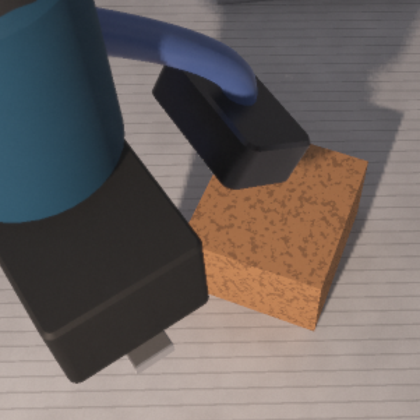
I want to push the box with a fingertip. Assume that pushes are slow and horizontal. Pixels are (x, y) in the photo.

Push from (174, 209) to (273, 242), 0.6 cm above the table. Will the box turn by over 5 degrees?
No.
